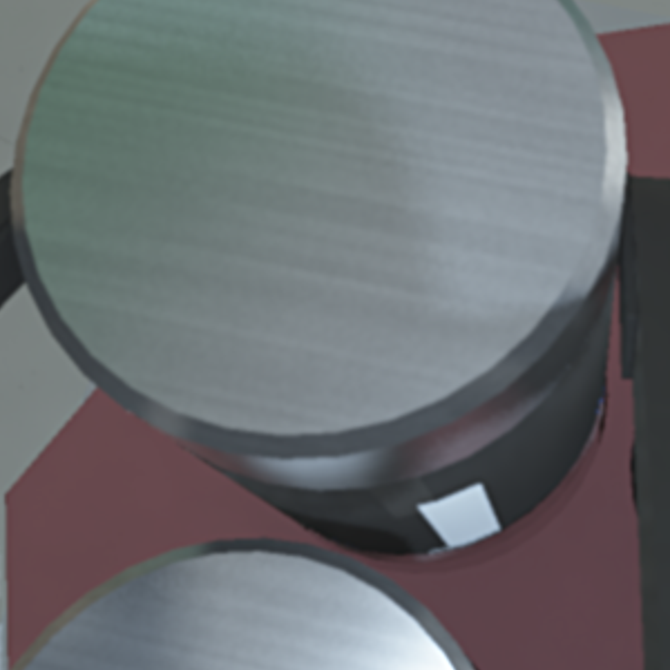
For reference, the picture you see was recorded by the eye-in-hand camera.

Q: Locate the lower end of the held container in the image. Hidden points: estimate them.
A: (422, 377)

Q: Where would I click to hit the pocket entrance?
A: (428, 388)

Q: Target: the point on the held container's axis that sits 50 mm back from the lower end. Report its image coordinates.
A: (383, 292)

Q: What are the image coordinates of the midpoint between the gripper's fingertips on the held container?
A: (365, 179)

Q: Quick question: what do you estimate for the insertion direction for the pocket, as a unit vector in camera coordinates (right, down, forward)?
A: [0.00, 0.39, 0.92]

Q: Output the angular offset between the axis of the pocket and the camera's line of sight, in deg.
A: 16°

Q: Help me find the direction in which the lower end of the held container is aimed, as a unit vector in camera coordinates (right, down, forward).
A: [0.03, 0.36, 0.93]

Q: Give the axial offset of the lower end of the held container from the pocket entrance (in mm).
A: 8.6 mm

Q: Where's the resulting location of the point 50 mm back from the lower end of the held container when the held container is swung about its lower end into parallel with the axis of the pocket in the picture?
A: (395, 280)

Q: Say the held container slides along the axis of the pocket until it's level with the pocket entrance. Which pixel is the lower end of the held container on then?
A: (426, 390)

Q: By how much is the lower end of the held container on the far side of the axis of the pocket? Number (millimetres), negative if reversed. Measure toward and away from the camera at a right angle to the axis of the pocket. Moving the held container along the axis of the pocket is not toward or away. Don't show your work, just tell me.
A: -0.3

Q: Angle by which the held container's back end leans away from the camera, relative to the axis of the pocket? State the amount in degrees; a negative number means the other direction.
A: -1

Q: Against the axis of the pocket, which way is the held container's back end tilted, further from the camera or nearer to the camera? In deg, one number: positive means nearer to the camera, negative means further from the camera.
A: 1

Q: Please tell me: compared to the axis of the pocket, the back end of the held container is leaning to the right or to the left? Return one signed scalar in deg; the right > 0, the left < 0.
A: -2

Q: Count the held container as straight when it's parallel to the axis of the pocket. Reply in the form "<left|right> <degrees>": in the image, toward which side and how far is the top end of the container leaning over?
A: left 2
